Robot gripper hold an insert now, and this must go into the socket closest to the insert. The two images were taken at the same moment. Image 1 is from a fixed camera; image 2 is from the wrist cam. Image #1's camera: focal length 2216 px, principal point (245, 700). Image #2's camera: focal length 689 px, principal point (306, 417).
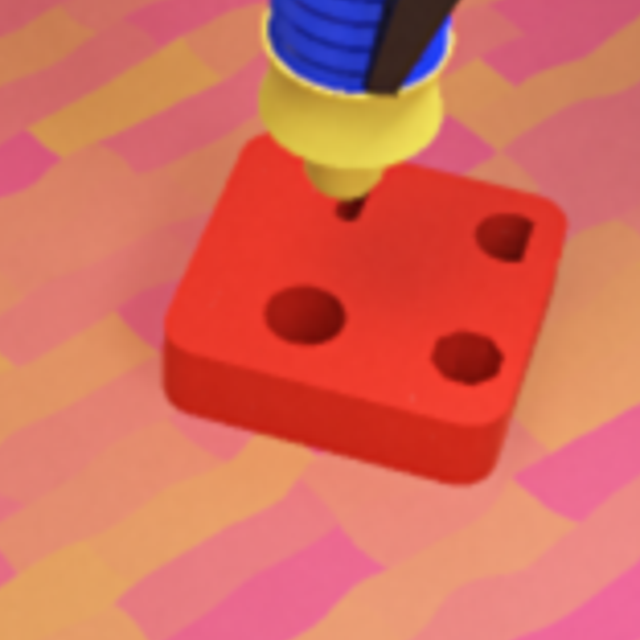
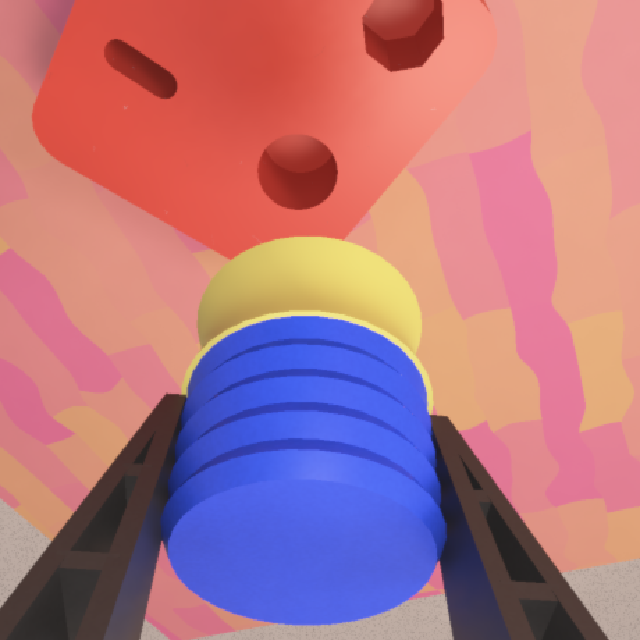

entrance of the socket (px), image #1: (305, 315)
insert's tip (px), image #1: (342, 175)
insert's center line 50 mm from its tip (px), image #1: (358, 26)
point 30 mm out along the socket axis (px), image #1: (312, 240)
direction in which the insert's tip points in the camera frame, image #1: [-0.04, 0.56, 0.83]
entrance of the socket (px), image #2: (297, 173)
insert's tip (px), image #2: (310, 268)
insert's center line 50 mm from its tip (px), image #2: (306, 418)
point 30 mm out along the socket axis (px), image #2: (294, 225)
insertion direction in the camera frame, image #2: [0.02, -0.72, 0.69]
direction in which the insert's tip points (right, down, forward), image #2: [0.02, -0.72, 0.69]
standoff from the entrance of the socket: 58 mm
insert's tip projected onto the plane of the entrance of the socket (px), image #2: (314, 157)
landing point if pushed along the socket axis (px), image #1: (326, 324)

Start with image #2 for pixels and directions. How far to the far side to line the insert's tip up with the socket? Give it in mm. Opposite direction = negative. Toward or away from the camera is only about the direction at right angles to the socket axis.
5

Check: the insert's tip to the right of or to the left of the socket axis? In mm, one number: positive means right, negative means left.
5

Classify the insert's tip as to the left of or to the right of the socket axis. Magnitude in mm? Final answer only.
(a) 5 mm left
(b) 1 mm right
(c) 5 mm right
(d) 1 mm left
c

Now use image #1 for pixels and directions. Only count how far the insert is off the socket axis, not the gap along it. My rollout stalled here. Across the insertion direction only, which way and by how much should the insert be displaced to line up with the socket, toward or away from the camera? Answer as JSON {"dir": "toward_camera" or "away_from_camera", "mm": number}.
{"dir": "away_from_camera", "mm": 3}

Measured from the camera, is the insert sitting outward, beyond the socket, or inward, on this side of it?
Inward
